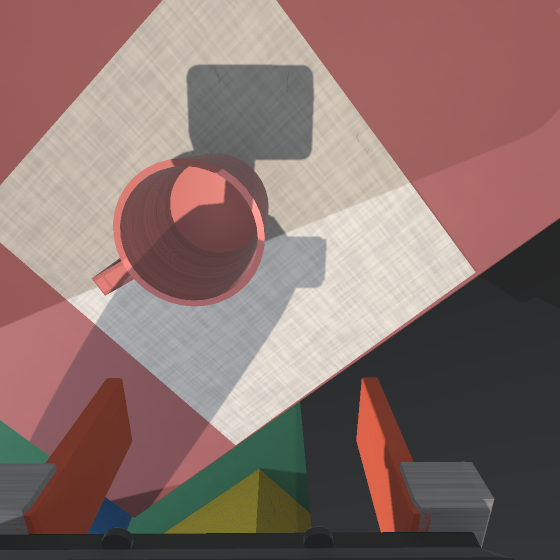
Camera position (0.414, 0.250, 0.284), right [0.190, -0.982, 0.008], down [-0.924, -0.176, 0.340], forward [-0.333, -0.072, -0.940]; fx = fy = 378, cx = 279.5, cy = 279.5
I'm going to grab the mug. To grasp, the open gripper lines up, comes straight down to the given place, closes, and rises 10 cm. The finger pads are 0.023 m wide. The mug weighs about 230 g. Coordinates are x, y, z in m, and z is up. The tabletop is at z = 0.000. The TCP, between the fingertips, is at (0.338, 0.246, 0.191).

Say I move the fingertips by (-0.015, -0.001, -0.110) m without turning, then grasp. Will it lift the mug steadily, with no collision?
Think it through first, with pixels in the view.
Open fingertips: (197, 306) and (315, 306)
Their height above the table: 0.081 m
Way in: a finger hits the mug at (182, 300).
Answer: No.

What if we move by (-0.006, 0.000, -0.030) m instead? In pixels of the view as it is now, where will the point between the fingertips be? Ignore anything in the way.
(247, 369)

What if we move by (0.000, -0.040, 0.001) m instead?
(372, 431)
